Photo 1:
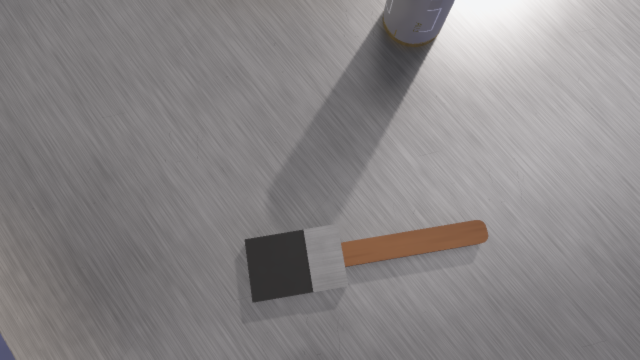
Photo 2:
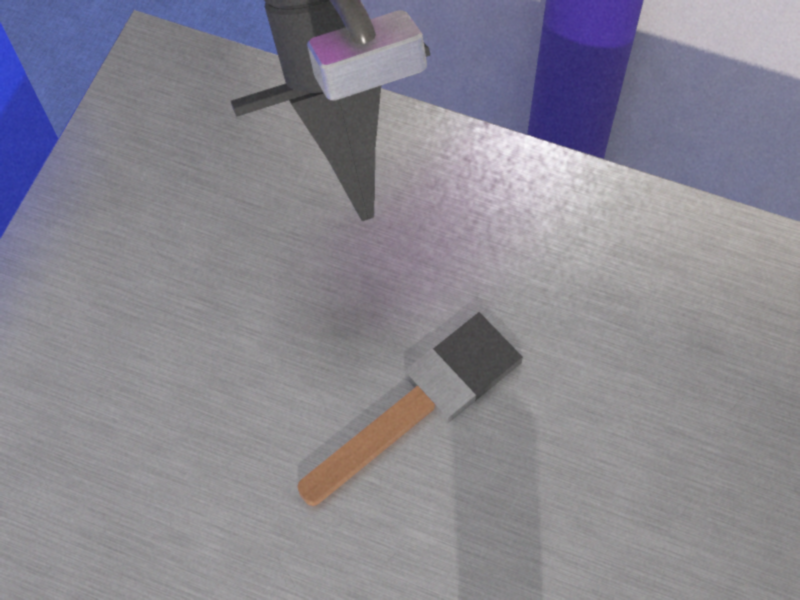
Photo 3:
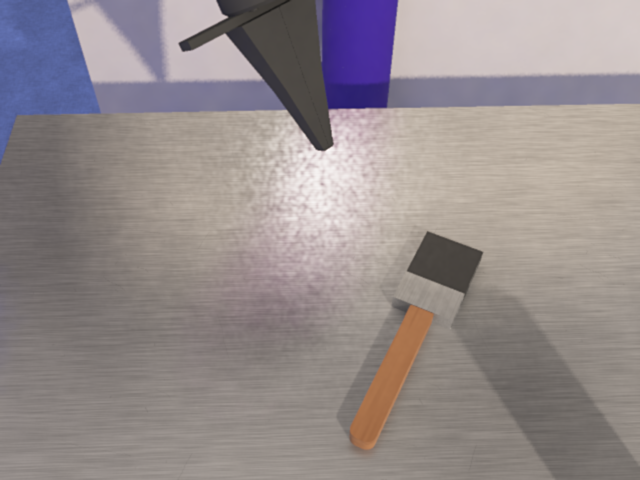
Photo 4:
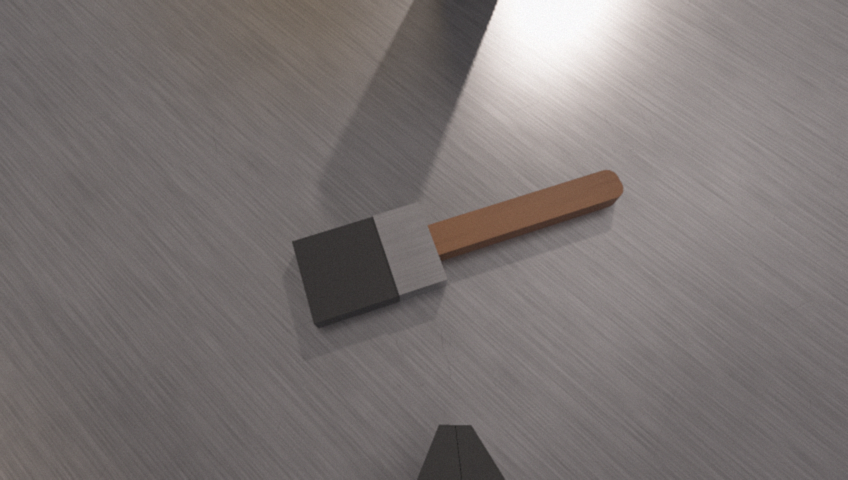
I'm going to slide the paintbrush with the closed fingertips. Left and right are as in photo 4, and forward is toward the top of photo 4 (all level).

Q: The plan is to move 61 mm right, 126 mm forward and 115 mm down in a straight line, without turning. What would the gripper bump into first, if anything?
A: The paintbrush
